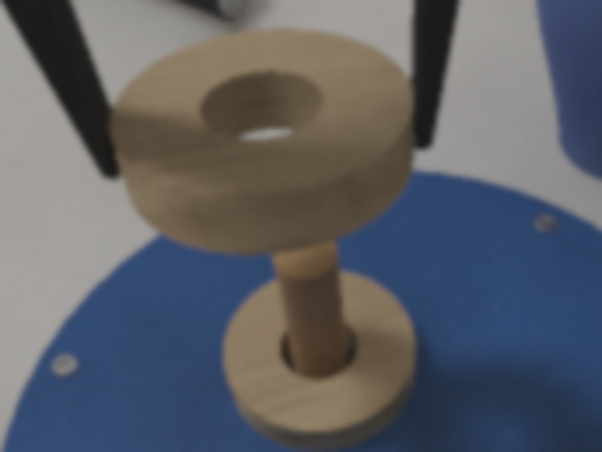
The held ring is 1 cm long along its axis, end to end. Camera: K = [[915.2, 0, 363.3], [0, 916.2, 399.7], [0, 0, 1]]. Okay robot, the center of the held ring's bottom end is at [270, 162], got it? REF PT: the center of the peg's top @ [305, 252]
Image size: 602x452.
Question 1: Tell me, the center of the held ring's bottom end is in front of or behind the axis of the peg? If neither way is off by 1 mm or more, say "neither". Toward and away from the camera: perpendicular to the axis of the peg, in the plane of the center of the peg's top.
In front
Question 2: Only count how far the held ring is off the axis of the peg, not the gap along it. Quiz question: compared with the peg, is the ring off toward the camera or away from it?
Toward it
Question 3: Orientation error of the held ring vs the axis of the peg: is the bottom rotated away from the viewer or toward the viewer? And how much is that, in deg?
Toward, 11.2°
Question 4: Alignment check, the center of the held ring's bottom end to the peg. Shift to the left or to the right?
Right
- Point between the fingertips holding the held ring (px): [267, 145]
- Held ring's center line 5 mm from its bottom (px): [266, 132]
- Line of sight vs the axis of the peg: 39.2°
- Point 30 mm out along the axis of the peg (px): [288, 134]
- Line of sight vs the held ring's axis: 56.0°
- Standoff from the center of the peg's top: 37.2 mm
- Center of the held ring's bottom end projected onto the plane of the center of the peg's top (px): [295, 309]
